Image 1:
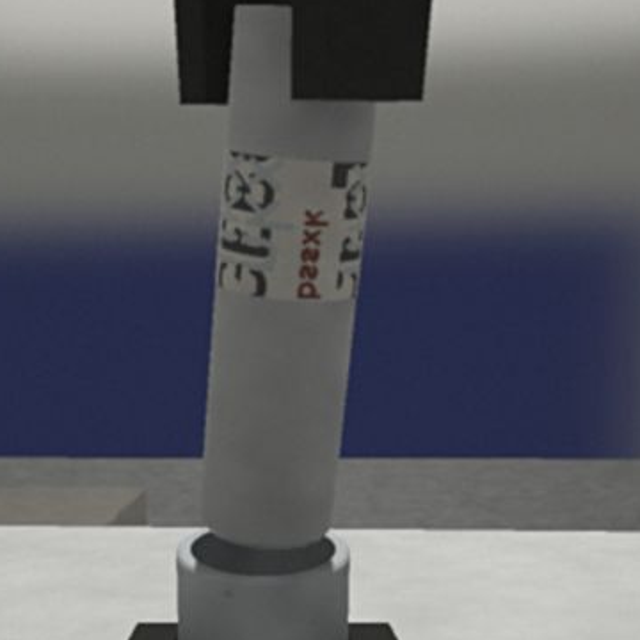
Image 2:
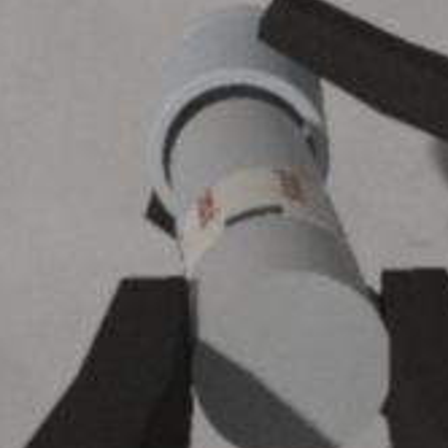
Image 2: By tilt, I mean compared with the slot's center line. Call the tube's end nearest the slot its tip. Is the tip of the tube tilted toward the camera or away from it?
away

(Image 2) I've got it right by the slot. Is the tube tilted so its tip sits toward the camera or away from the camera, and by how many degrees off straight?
Tip away from the camera, 3°

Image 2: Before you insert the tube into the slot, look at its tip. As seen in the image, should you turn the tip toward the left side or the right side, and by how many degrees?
The right side, 5 degrees

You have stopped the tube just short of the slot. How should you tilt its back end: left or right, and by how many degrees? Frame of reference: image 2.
Left, 5°

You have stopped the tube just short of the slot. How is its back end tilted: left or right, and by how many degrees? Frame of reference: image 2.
Right, 5°
